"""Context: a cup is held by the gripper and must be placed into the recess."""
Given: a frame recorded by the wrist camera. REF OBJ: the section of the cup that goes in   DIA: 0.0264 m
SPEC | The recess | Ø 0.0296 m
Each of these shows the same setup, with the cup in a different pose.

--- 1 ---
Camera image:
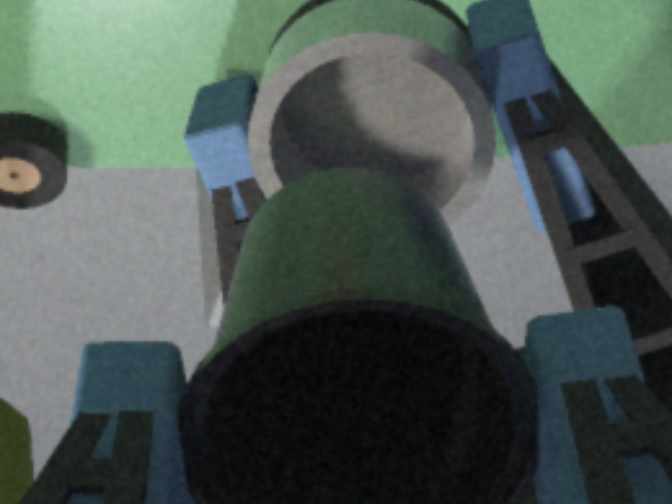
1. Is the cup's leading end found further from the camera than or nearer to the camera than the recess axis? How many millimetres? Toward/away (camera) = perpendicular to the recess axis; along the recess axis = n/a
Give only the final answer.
further, 2 mm
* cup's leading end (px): (347, 261)
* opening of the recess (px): (371, 146)

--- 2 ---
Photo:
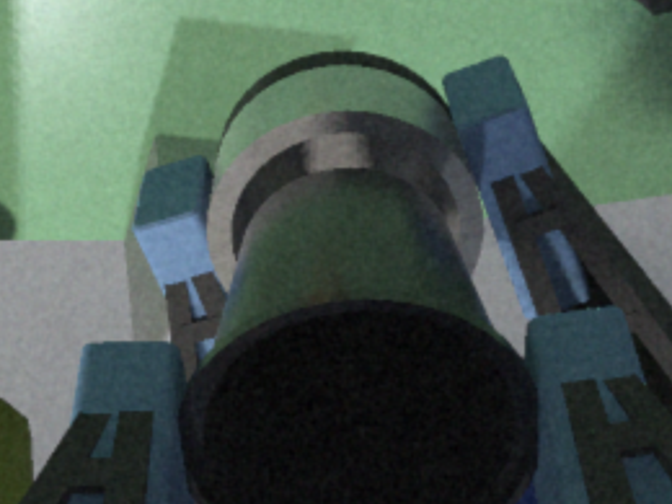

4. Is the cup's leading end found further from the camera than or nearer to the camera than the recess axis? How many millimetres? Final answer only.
0 mm
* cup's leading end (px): (347, 261)
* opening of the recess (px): (345, 235)

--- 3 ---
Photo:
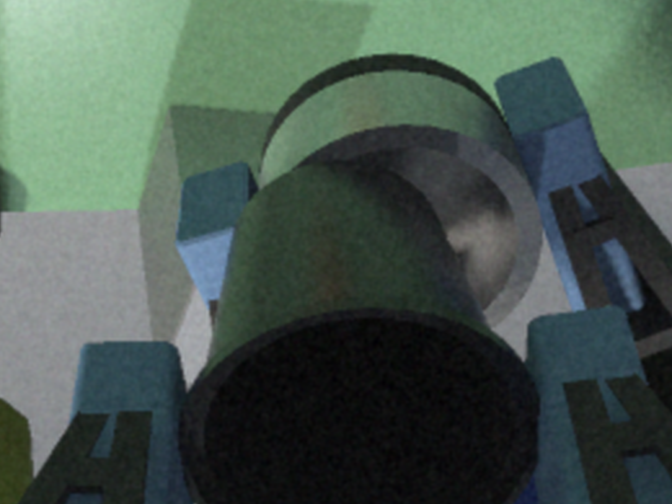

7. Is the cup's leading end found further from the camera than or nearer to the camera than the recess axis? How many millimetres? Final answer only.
nearer, 1 mm
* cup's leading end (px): (337, 252)
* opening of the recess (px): (400, 250)

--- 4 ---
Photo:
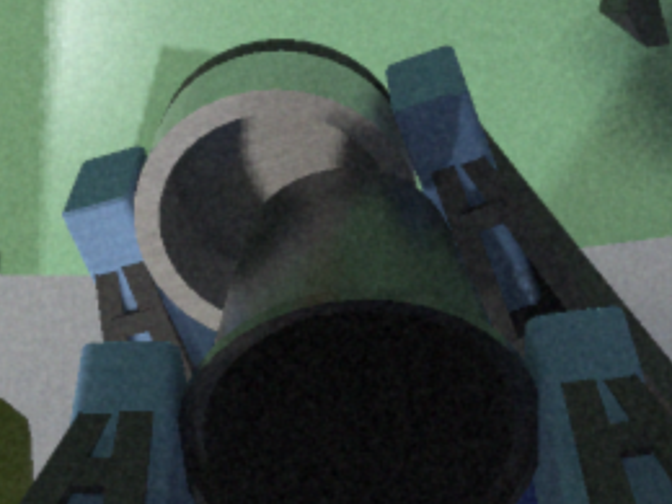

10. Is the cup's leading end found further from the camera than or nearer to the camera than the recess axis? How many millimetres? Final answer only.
further, 4 mm
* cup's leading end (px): (347, 261)
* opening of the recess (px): (277, 223)
